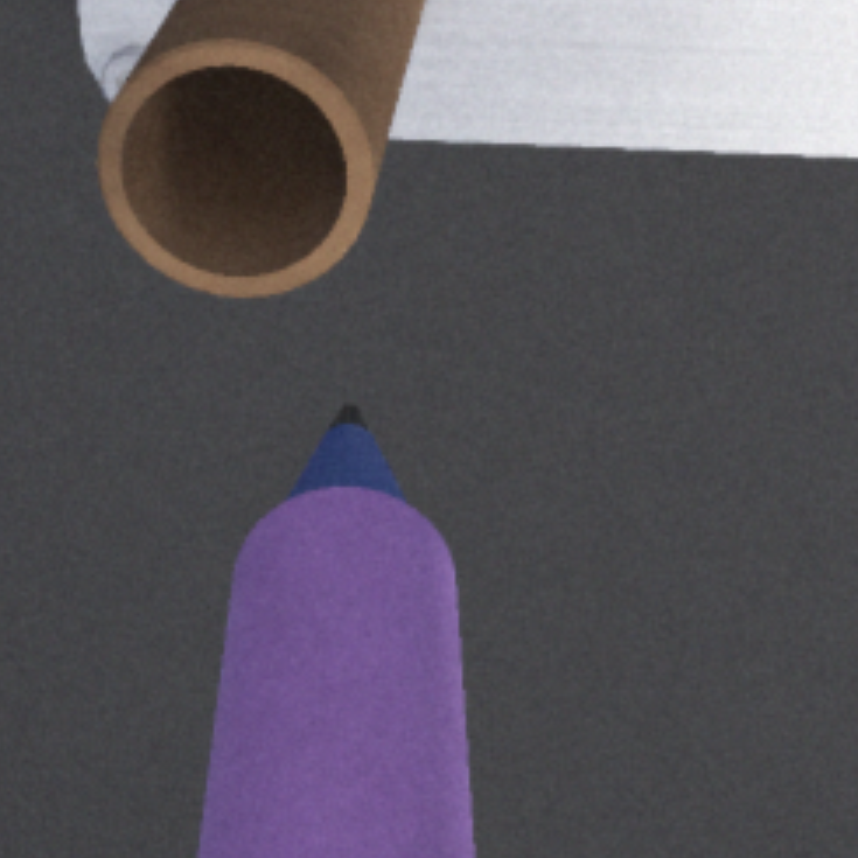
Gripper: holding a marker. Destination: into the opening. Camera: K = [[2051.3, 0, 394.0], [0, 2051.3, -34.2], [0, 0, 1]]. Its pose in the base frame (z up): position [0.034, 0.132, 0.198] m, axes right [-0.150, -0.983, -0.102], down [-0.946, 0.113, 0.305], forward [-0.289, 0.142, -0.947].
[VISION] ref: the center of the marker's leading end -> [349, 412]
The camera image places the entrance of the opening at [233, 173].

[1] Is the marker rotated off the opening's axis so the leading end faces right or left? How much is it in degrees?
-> 5.1 degrees left
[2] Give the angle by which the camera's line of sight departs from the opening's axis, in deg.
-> 25.7
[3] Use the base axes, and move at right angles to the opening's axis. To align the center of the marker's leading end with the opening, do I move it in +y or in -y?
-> +y
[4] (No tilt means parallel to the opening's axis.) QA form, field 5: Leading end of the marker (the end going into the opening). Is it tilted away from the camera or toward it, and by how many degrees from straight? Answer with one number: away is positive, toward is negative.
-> 4.9°
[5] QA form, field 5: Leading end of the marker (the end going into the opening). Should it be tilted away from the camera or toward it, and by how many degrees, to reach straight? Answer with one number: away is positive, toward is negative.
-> -4.9°
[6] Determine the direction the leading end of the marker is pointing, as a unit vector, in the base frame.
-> [-0.04, 0.12, -0.99]
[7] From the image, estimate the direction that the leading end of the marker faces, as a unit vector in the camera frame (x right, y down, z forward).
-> [-0.01, -0.25, 0.97]
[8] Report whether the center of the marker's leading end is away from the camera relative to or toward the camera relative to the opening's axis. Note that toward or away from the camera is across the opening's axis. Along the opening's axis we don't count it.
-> away
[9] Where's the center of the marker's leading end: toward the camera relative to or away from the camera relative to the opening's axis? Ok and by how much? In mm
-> 9.1 mm away
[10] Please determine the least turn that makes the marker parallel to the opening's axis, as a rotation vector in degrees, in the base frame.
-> [-7, -2, 0]
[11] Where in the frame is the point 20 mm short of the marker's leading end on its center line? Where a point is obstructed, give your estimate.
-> [344, 569]
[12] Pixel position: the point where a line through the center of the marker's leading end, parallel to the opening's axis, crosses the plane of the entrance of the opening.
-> [367, 335]
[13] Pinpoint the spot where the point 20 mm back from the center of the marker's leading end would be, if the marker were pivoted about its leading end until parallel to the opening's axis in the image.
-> [307, 584]
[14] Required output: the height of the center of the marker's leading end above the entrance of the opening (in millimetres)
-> 11.0
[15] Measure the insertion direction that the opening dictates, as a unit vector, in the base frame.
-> [0.00, 0.00, -1.00]
